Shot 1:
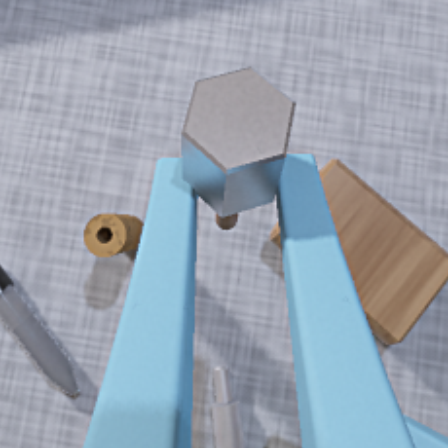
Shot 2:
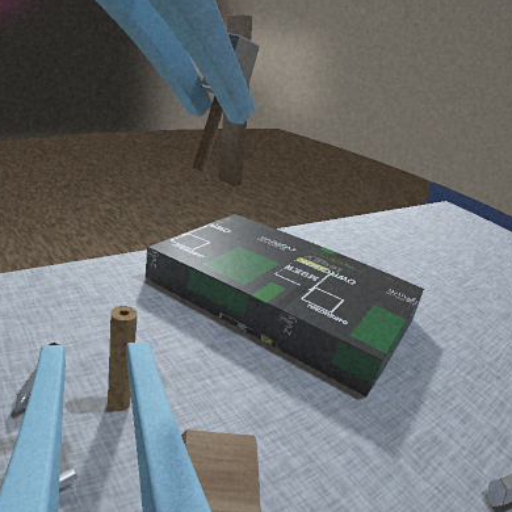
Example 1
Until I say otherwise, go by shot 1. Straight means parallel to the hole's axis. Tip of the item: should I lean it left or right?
Right.
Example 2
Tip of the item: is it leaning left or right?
Left.
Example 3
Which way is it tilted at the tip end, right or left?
left
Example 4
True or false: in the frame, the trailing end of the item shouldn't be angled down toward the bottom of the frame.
False
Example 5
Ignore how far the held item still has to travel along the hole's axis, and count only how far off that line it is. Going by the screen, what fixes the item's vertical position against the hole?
Bring it lower
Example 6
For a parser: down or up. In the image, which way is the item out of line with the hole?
up
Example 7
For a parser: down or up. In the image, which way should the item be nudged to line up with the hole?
down
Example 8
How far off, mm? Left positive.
-33.0 mm
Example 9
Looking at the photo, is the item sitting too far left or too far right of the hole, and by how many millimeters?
Too far right, 33.0 mm
